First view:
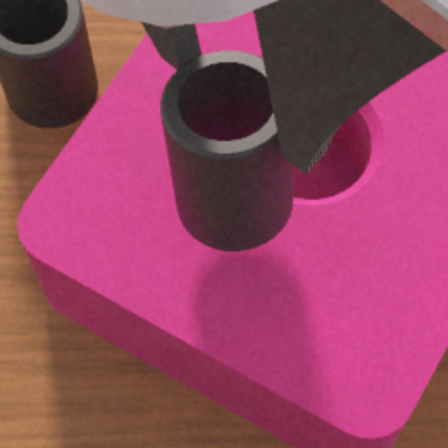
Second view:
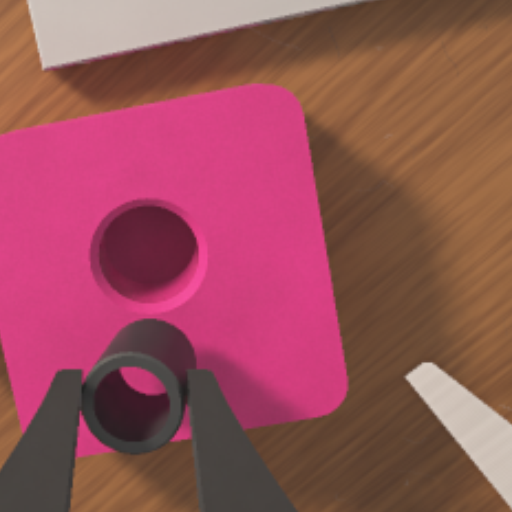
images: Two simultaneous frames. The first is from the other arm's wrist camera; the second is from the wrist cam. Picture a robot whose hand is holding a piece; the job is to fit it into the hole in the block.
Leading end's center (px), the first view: (234, 200)
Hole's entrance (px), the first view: (310, 138)
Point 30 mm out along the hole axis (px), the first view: (321, 52)
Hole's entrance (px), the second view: (148, 256)
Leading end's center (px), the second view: (151, 362)
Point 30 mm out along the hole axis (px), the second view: (145, 288)
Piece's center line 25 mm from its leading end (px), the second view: (134, 397)
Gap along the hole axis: 10 mm
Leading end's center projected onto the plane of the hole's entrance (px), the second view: (152, 348)
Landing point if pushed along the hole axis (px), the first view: (234, 223)
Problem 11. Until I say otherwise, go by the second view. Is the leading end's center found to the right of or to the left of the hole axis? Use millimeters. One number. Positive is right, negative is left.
3
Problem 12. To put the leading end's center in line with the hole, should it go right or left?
Left
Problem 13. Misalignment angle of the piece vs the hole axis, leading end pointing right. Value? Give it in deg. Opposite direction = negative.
7
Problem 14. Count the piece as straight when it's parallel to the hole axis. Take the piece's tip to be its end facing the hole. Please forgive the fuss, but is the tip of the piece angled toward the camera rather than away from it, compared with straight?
No
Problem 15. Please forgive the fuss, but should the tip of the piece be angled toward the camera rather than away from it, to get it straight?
Yes
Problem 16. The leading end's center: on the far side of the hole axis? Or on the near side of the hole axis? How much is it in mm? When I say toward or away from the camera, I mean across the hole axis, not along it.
Far side, 22 mm
